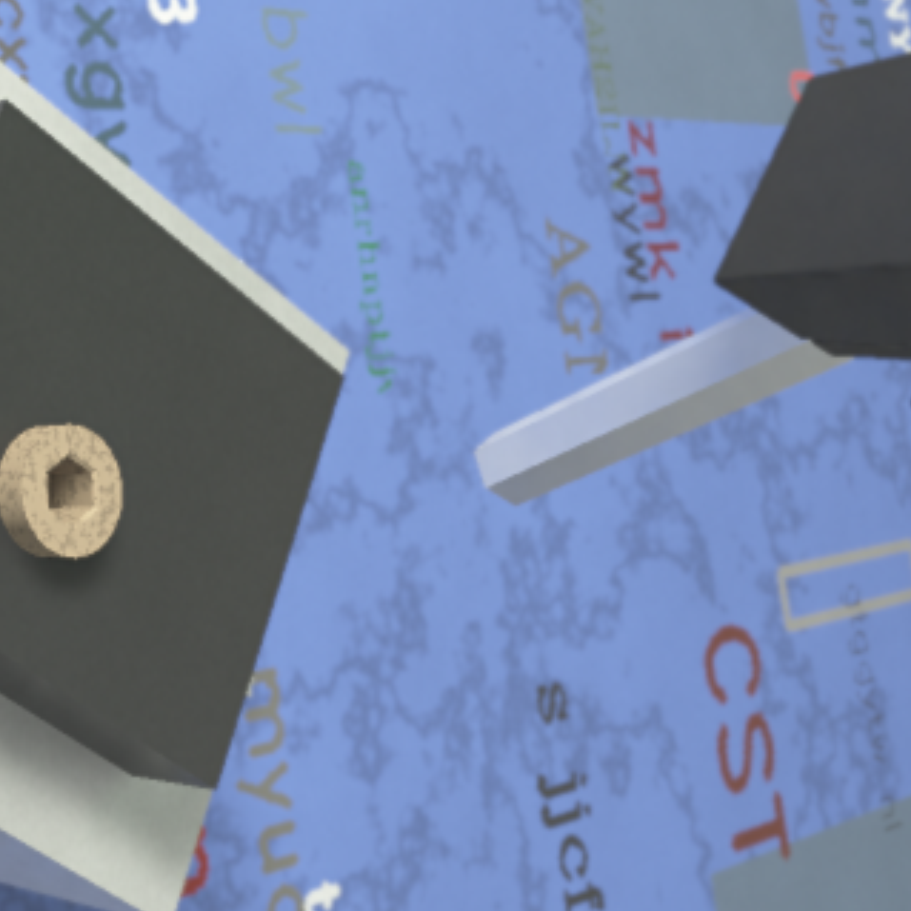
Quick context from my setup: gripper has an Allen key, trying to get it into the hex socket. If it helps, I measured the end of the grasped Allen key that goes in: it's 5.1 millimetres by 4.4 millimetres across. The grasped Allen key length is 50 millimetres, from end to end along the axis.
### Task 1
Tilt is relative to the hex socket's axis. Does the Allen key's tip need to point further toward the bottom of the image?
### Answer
No

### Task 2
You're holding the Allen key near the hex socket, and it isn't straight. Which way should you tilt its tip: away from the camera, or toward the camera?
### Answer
toward

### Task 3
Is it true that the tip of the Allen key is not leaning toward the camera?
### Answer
Yes

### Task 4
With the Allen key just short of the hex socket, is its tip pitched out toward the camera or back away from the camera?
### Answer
Back away from the camera
